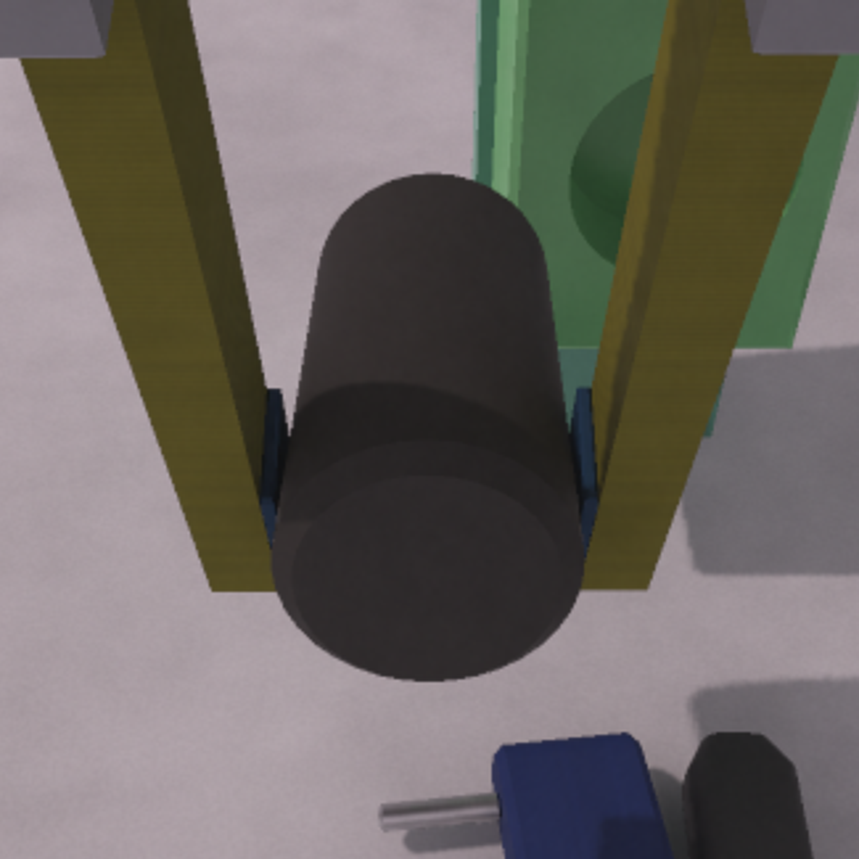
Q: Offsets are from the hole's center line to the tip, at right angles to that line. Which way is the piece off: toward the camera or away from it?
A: Toward the camera, 8 mm.
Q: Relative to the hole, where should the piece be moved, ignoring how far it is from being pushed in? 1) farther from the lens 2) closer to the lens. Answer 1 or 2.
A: 1
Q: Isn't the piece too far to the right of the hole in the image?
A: No
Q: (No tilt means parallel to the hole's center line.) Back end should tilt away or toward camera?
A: away
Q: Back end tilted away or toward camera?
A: toward
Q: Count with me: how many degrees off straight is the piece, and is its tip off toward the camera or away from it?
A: 7 degrees, away from the camera.
